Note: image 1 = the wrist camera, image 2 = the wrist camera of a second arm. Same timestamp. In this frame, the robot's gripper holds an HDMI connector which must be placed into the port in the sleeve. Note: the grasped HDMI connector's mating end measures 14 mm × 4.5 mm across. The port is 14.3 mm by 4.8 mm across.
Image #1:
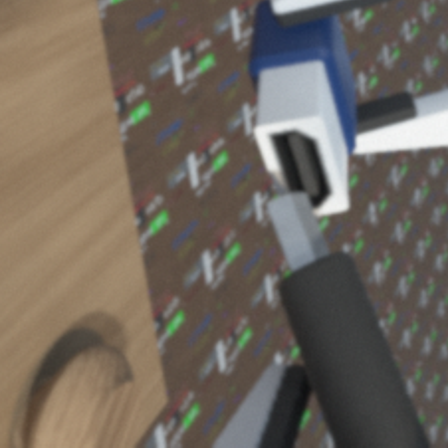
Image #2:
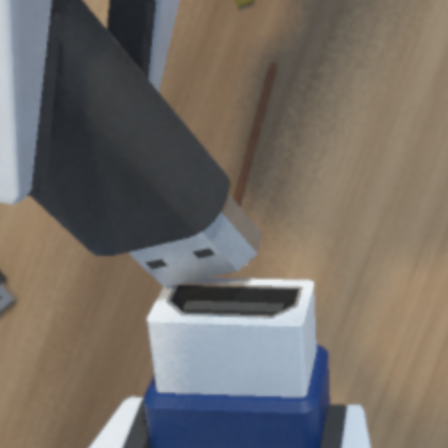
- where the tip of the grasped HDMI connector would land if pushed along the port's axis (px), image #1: [291, 192]
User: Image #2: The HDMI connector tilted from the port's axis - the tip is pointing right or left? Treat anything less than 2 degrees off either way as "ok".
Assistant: right
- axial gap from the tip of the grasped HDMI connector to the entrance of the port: 3 mm
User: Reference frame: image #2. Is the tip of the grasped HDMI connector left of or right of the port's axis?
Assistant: left
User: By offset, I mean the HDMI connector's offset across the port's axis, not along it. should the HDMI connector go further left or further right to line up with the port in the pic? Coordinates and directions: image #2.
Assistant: further right
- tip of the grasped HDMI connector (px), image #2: [206, 263]
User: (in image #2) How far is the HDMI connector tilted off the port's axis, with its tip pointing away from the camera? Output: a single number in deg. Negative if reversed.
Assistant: 9
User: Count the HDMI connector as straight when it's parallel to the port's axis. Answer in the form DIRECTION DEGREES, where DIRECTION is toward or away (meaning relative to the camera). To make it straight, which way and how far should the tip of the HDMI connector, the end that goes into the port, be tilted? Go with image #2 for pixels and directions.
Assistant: toward 9
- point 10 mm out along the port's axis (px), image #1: [301, 236]
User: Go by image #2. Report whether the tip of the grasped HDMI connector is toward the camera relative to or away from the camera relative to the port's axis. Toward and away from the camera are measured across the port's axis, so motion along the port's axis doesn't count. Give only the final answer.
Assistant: away
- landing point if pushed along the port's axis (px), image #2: [209, 286]
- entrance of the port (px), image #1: [303, 170]
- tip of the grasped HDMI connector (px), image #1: [290, 213]
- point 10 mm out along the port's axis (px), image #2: [227, 226]
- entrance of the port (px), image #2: [233, 300]
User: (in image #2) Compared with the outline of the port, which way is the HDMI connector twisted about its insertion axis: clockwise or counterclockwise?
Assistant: It's twisted clockwise.
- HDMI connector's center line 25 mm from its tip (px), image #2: [68, 116]
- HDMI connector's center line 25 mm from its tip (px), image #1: [368, 413]
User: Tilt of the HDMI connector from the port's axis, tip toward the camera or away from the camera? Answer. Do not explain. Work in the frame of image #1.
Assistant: toward
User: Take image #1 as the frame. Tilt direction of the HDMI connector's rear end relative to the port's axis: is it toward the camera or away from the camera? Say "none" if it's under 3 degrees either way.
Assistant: away
